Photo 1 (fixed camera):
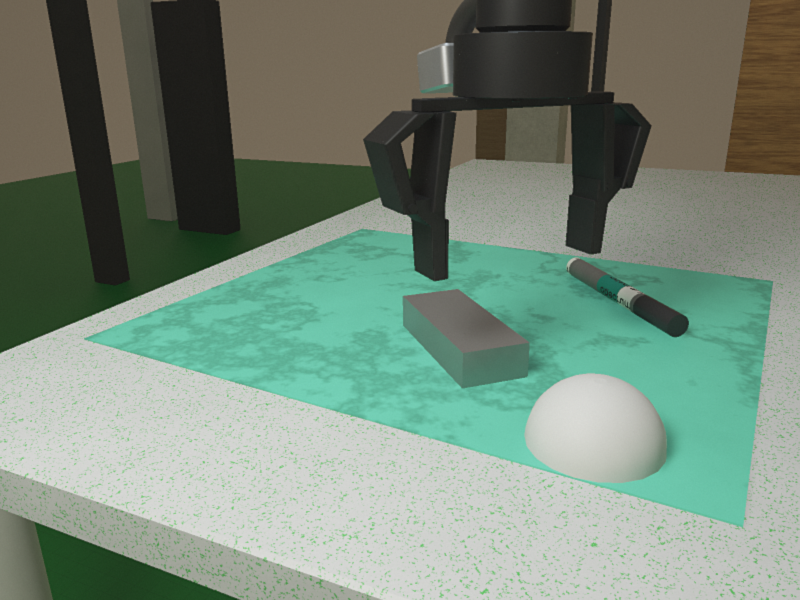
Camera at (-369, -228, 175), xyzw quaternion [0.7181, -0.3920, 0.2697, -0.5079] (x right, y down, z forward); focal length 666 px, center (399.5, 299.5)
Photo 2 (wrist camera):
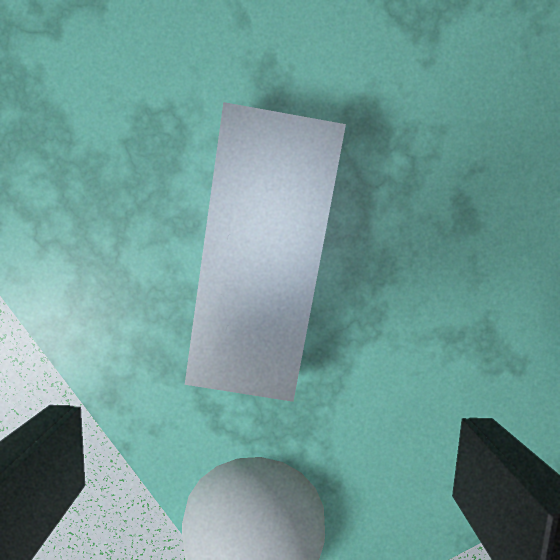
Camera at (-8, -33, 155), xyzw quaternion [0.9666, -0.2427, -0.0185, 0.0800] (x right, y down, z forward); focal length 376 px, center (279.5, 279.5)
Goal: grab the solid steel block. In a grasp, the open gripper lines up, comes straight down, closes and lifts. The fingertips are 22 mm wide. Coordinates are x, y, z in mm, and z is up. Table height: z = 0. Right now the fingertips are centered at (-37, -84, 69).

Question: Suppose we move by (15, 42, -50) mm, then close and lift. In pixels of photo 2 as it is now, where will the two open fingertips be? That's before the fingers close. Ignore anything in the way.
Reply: (125, 253) and (383, 262)

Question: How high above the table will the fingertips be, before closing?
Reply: 19 mm

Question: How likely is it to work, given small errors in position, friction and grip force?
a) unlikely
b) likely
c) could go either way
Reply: c
